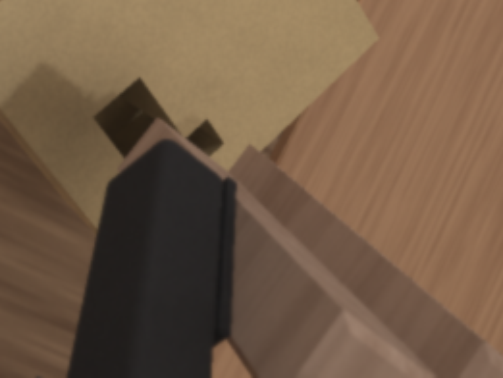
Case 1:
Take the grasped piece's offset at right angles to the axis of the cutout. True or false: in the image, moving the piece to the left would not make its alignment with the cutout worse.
False
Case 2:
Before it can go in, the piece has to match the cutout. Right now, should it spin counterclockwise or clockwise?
clockwise
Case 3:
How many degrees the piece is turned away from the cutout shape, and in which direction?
14° counterclockwise
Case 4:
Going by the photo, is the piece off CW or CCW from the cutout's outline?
It's off 14° CCW.
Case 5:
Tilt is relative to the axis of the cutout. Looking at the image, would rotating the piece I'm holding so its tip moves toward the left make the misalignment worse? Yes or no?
No
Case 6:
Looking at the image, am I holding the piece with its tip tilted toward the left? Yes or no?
No
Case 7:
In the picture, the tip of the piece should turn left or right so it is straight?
left
